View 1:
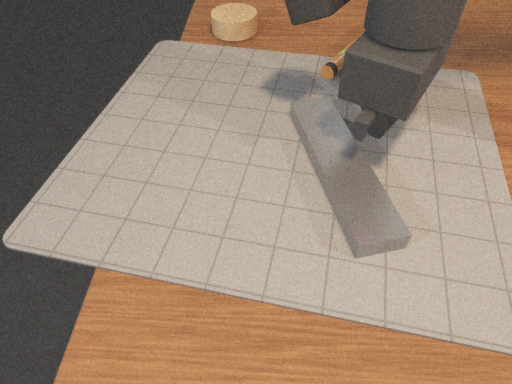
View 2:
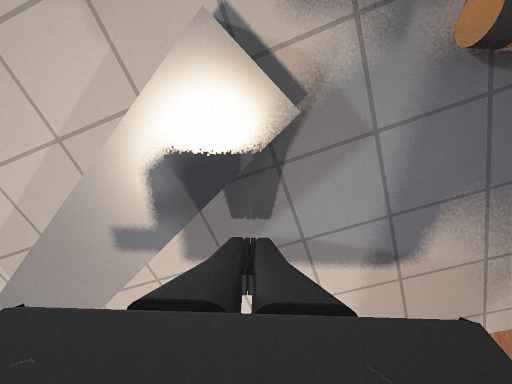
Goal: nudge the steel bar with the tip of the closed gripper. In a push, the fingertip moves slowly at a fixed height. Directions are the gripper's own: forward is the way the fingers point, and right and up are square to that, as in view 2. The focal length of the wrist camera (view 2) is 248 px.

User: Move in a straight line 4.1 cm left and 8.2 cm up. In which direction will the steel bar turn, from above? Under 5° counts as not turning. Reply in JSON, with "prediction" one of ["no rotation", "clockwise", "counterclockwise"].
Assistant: {"prediction": "counterclockwise"}

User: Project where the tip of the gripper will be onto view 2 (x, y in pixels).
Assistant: (109, 19)

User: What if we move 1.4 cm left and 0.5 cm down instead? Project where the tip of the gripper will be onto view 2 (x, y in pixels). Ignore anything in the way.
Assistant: (219, 255)

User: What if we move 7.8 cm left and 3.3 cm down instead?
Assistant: (92, 296)

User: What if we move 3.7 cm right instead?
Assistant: (336, 249)
